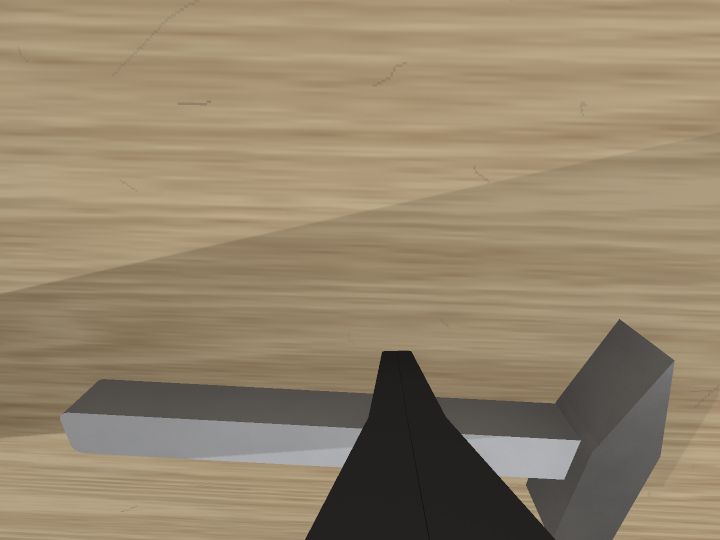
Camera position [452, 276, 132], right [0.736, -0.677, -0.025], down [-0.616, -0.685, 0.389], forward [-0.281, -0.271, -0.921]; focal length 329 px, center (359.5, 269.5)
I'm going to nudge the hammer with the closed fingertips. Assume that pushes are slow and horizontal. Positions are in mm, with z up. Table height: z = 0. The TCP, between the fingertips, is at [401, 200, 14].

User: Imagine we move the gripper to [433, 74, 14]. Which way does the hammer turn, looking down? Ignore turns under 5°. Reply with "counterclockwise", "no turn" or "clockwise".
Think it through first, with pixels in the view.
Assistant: The push goes from [396, 354] to [603, 471].
In the view, it goes mostly right.
The center of mass is at [557, 450].
The push's line passes through the center of mass.
Pushing right, through the center of mass, slides it with almost no turn.
Answer: no turn

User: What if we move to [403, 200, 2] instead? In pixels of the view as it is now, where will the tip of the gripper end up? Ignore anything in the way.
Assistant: [398, 336]

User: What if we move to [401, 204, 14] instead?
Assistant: [390, 349]

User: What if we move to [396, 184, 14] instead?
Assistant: [411, 382]
